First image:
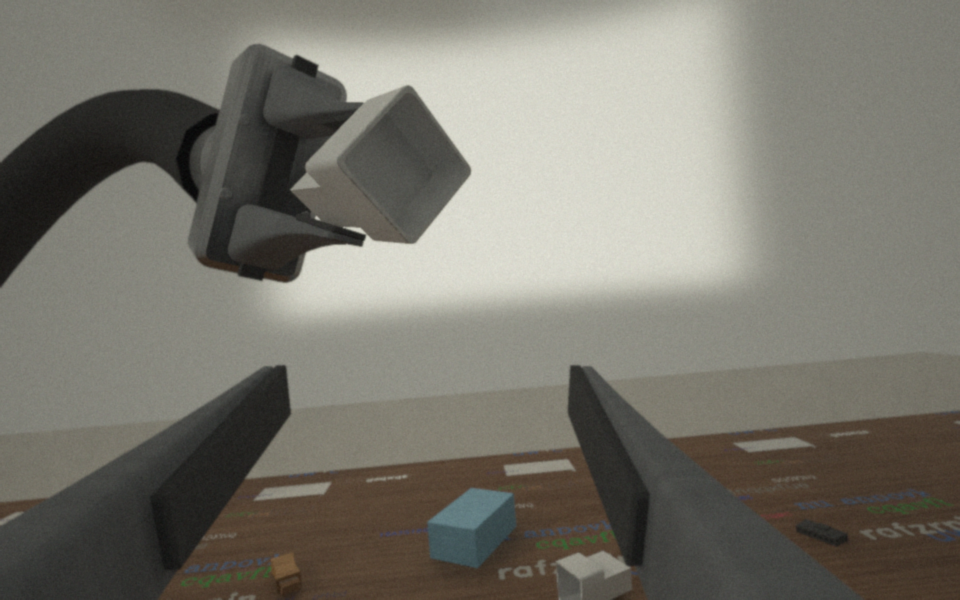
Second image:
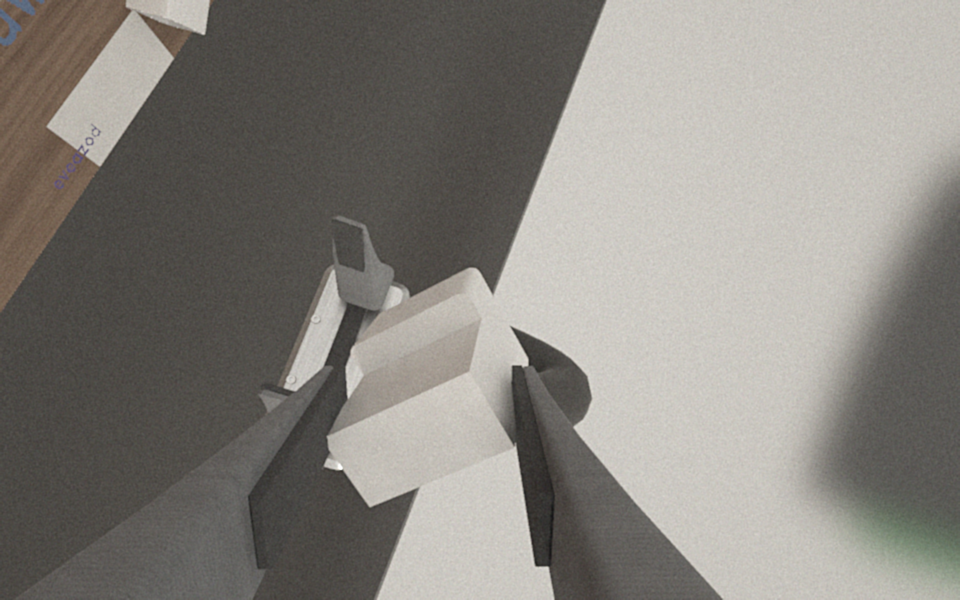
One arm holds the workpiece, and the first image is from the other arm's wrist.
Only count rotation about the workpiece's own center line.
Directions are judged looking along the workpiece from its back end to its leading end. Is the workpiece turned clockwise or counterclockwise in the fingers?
counterclockwise

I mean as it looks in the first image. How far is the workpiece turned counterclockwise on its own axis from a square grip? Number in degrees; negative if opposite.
-29
